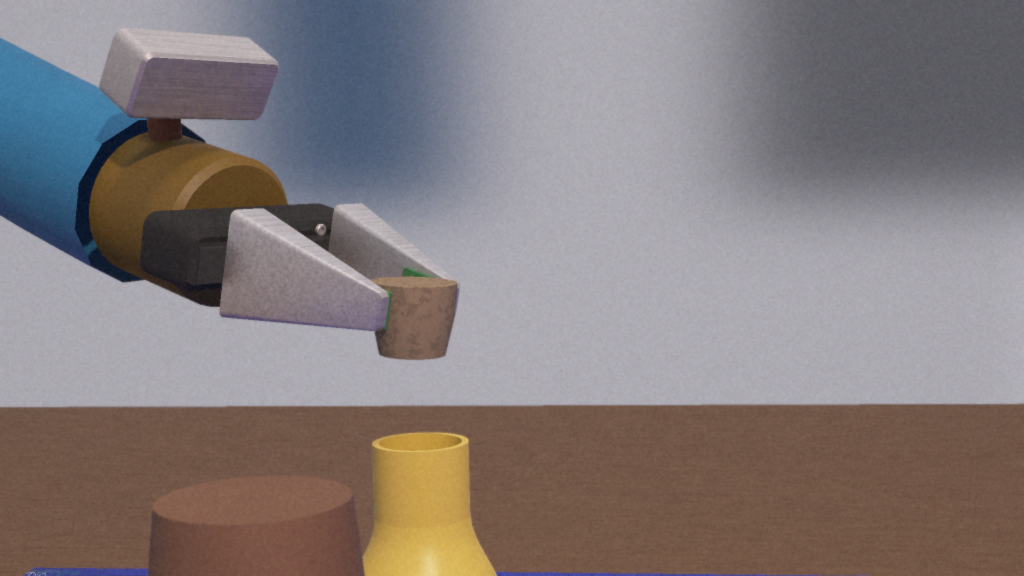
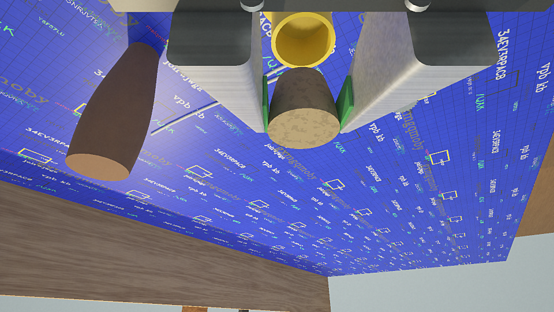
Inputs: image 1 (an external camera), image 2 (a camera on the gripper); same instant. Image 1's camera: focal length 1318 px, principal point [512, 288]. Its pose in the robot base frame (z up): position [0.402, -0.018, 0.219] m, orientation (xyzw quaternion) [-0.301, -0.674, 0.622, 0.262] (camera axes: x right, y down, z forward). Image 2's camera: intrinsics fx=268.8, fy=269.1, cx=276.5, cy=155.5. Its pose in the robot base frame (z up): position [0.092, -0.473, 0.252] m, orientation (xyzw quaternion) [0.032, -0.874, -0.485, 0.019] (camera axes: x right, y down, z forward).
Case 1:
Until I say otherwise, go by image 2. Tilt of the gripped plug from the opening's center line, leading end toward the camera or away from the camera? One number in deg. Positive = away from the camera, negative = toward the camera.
-3
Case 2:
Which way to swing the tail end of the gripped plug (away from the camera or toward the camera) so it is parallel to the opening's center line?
toward
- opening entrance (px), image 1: [420, 441]
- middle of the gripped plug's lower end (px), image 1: [412, 353]
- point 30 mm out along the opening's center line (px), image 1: [418, 362]
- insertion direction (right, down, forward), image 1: [0.02, 1.00, 0.09]
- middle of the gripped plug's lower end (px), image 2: [300, 85]
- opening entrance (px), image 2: [303, 43]
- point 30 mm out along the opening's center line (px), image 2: [306, 80]
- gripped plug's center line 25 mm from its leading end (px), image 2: [303, 127]
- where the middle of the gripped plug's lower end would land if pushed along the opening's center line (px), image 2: [297, 43]
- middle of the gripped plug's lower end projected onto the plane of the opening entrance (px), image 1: [414, 443]
